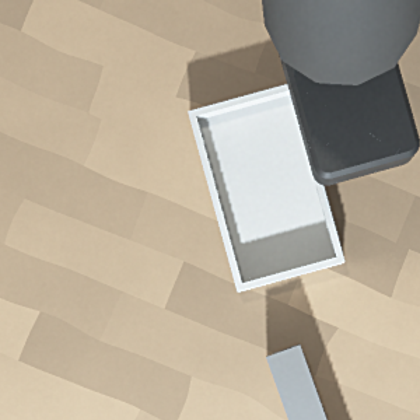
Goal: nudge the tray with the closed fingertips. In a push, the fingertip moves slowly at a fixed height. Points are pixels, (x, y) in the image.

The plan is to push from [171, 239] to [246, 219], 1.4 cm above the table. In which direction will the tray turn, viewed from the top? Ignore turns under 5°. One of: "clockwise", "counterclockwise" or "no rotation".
counterclockwise
